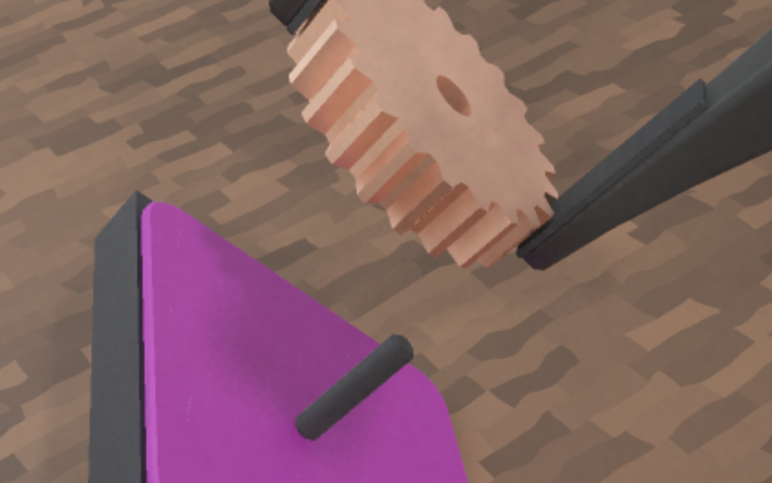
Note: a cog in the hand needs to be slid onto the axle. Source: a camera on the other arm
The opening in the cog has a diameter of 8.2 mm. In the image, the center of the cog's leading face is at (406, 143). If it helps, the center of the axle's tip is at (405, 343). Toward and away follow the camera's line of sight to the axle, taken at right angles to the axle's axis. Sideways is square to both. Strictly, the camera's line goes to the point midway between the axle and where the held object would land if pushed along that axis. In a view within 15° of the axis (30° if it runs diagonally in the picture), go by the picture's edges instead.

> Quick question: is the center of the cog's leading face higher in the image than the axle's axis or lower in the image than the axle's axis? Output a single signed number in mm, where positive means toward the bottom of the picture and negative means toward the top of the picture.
-26.8
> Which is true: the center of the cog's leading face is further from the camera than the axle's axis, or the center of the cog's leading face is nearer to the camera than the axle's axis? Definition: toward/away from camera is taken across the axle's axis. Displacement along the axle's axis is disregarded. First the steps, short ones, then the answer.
Leading end at (406, 143), axle at (405, 343)
Gap along the axis ≈ 26.3 mm
Pushed straight on, it lands at (305, 243)
Its miss has a component of 10.1 px nearer to the camera
Scale that way ≈ 1.93 px/mm
Offset = 10.1 / 1.93 = 5.2 mm
Answer: Nearer
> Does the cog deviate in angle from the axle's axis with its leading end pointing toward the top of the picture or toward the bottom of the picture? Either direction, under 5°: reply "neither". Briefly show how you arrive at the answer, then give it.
Leading end at (406, 143)
10 mm back along its center line: (446, 102)
If it were straight, that would be at (449, 101)
The difference has a component of 0.1 px toward the bottom of the picture
At about 6.11 px/mm, that's 0.1 / 6.11 = 0.0 mm
Its rear end leans asin(0.0 / 10) = 0° that way
Answer: neither
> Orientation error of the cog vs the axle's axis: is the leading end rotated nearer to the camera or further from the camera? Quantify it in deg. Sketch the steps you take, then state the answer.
If it were straight, the cog would be seen about 76° from end-on
It's seen about 66° from end-on
Its rear end leans 76 - 66 = 10° nearer to the camera, so its leading end points further from the camera
Answer: Further, 10°
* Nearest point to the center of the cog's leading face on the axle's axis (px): (509, 256)
